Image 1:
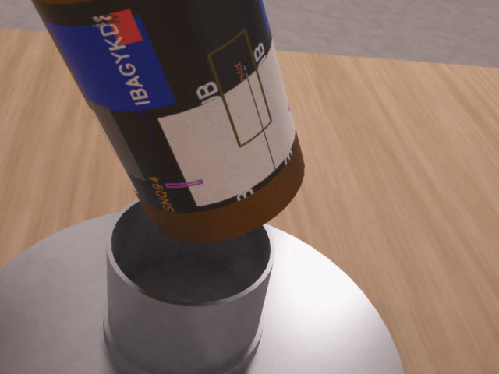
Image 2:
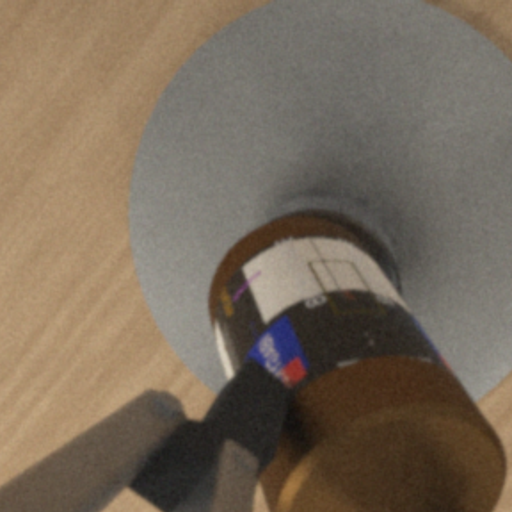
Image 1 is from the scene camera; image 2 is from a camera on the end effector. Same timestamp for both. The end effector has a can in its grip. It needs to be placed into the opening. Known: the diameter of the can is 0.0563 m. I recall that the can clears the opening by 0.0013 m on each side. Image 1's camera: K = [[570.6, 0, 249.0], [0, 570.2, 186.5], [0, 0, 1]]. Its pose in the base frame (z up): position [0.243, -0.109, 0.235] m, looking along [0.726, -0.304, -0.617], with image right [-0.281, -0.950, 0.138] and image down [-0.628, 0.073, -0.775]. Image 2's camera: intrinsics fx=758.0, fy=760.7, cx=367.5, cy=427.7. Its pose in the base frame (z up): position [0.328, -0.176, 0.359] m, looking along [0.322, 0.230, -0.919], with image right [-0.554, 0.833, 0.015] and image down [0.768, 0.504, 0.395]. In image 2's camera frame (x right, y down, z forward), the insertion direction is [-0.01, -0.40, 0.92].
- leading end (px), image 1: [225, 184]
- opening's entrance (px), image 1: [192, 240]
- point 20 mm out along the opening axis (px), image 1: [196, 199]
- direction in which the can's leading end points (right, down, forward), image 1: [0.25, 0.72, 0.65]
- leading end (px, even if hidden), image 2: [293, 296]
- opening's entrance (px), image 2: [317, 296]
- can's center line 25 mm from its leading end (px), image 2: [312, 335]
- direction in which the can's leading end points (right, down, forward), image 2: [-0.31, -0.60, 0.74]
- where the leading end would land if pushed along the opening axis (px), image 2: [299, 278]
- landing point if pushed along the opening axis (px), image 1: [216, 241]
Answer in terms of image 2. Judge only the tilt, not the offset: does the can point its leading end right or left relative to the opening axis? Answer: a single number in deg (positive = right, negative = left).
-17
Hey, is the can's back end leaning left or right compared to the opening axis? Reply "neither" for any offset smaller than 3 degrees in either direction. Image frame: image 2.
right
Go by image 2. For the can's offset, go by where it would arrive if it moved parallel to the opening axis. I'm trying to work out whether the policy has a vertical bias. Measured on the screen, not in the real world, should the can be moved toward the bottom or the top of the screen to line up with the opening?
Bottom
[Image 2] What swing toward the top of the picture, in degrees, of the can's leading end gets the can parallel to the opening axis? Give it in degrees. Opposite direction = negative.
-15
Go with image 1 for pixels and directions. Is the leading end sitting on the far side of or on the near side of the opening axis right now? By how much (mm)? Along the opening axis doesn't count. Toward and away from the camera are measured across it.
0.8 mm to the far side
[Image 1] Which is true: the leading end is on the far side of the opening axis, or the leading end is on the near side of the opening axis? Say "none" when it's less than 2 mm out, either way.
none
